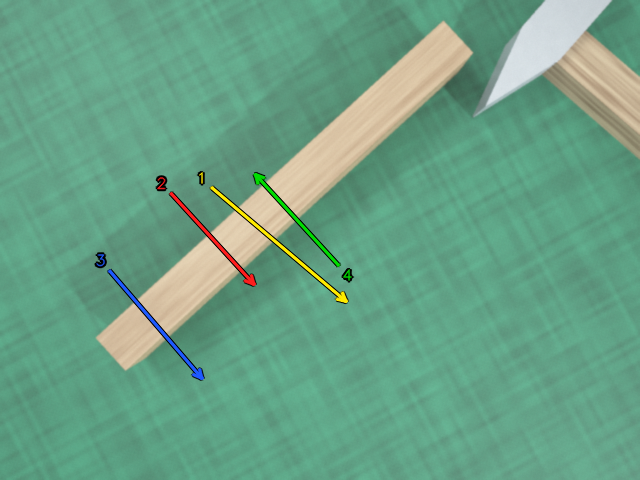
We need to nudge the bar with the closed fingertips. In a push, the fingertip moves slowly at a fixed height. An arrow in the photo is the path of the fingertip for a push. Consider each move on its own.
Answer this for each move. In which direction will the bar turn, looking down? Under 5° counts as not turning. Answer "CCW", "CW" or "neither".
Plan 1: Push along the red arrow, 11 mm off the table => CCW
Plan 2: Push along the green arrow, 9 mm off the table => CW
